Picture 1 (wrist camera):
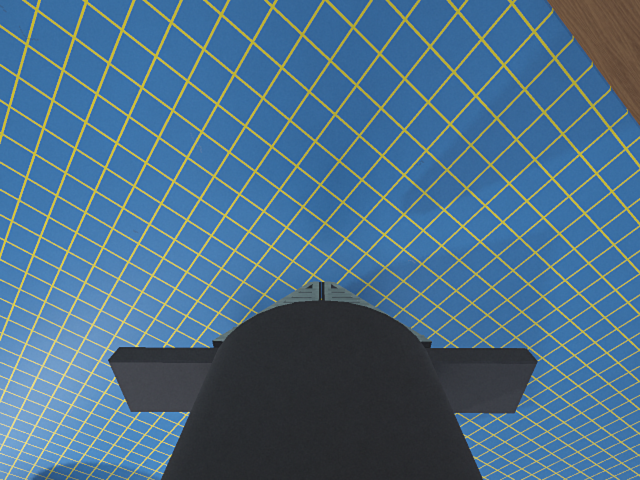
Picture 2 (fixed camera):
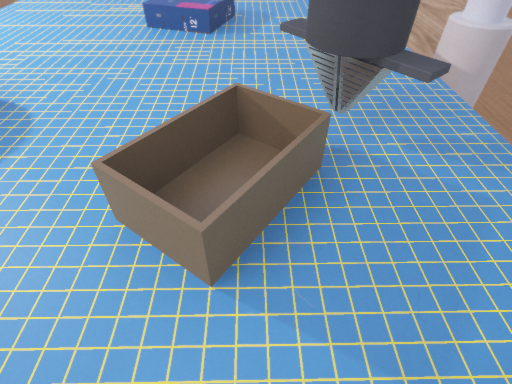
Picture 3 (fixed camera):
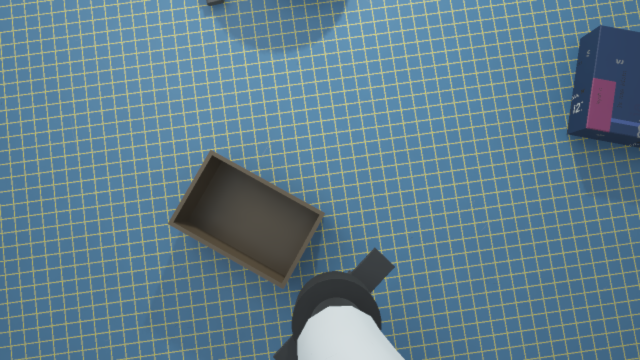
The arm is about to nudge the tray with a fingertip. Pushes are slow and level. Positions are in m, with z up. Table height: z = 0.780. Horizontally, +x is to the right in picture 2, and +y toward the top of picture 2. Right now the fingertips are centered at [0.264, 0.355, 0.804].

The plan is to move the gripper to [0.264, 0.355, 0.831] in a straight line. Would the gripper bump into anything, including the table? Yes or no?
No
